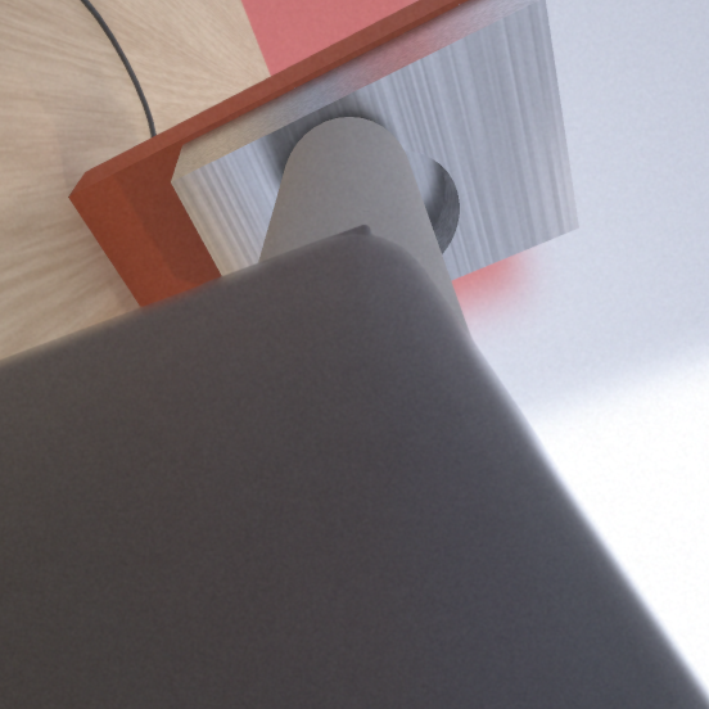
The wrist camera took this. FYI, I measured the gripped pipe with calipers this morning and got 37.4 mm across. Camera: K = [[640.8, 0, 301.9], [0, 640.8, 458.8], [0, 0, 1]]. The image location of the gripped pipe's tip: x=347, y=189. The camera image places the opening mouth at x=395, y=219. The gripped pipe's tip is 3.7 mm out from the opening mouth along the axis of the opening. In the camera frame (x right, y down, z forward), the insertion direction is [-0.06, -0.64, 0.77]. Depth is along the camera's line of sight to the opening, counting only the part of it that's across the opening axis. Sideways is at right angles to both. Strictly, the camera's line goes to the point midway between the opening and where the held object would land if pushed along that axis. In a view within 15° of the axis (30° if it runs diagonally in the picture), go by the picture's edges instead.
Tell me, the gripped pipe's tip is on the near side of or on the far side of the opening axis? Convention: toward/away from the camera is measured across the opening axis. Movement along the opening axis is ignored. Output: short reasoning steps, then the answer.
Tip at x=347, y=189, opening at x=395, y=219
Gap along the axis ≈ 3.7 mm
Pushed straight in, it lands at x=345, y=185
Its miss has a component of 53.8 px to the near side
Scale that way ≈ 3.3 px/mm
Offset = 53.8 / 3.3 = 16.3 mm
=> near side
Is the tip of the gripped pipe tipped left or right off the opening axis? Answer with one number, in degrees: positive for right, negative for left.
4
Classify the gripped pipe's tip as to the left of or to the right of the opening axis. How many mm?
left, 9.5 mm
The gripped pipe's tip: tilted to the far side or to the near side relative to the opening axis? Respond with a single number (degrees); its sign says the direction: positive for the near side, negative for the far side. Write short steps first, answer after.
Tip at x=347, y=189
30 mm back along its center line: x=347, y=221
If it were straight, that would be at x=360, y=226
The difference has a component of 10.0 px to the near side
At about 3.86 px/mm, that's 10.0 / 3.86 = 2.6 mm
Its rear end leans asin(2.6 / 30) = 5° that way, so its tip points to the far side
=> -5
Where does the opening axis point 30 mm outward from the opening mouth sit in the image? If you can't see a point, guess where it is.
x=414, y=259
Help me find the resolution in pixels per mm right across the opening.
3.4
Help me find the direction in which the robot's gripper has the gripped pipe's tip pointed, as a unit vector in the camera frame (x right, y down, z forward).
[0.05, -0.61, 0.79]
